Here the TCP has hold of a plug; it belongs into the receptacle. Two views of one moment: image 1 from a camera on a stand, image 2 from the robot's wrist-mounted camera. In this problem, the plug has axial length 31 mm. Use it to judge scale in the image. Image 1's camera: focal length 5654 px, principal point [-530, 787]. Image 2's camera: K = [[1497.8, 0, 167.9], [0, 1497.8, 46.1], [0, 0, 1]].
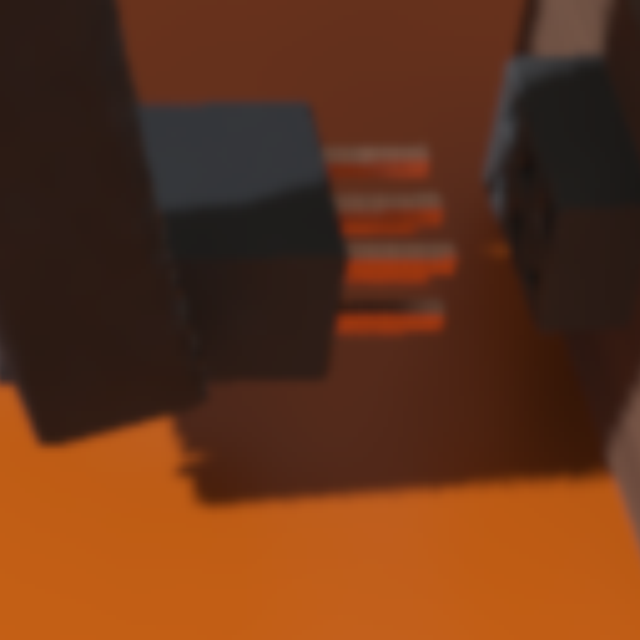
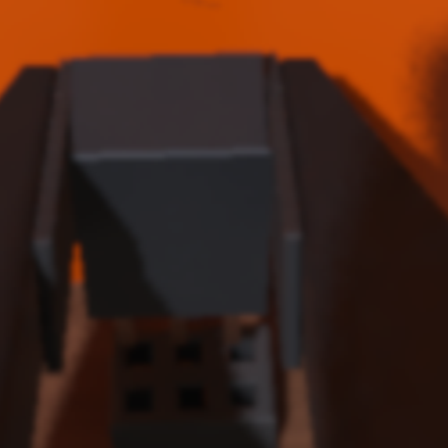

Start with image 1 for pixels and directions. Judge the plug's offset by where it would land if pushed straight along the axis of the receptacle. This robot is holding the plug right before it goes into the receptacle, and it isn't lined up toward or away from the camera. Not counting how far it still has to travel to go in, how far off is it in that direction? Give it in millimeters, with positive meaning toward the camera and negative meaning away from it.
-1.4 mm
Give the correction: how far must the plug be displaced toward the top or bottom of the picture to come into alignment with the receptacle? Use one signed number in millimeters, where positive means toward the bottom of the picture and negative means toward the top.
-2.7 mm
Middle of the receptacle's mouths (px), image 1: [520, 194]
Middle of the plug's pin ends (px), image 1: [433, 237]
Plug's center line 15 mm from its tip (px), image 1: [218, 241]
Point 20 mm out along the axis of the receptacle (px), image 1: [236, 207]
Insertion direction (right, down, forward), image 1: [0.99, -0.06, 0.10]
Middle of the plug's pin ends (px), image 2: [178, 315]
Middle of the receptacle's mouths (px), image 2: [190, 373]
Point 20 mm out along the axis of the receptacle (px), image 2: [175, 254]
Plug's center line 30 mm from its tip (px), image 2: [168, 111]
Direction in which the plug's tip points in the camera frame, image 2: [0.03, 0.69, 0.72]
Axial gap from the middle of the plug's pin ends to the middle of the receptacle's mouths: 5.9 mm
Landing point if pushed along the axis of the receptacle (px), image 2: [182, 348]
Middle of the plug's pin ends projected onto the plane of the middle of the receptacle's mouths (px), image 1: [515, 233]
